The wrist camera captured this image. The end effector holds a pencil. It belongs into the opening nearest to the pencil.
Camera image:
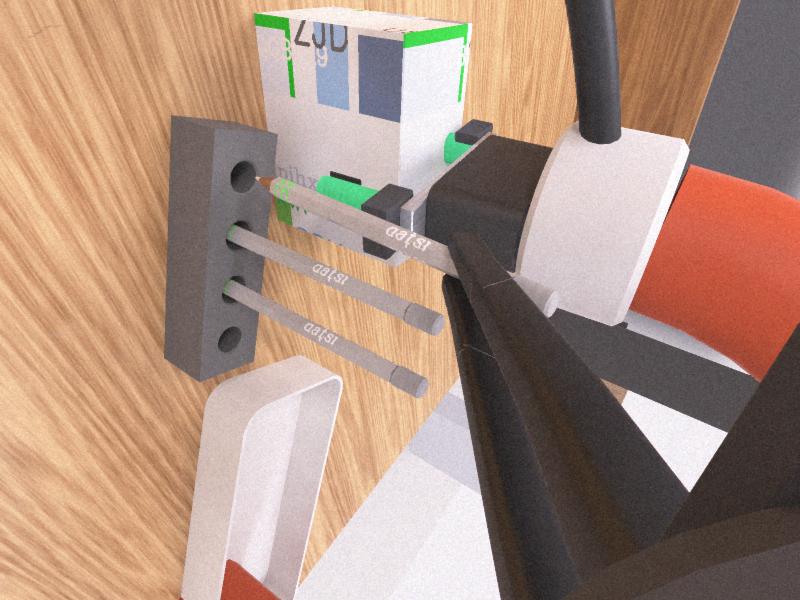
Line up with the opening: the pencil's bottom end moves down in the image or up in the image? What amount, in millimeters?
Down, 1.7 mm
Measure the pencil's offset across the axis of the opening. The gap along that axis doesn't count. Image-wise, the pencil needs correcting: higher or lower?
Lower
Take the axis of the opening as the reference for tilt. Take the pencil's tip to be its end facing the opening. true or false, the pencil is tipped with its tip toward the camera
false
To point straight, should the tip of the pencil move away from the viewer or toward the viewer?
toward
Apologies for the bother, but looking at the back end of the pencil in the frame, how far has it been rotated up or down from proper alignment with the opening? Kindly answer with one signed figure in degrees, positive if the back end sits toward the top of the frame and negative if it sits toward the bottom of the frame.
-2.4°
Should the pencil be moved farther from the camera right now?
Yes
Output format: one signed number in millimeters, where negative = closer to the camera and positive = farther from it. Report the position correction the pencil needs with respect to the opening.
6.0
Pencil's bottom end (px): [256, 177]
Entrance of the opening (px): [244, 177]
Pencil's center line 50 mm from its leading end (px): [334, 211]
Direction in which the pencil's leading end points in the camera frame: [-0.76, -0.39, 0.53]
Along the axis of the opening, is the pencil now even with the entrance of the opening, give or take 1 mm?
No
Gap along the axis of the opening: 13.3 mm
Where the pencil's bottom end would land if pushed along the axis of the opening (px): [235, 170]
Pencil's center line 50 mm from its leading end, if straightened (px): [343, 208]
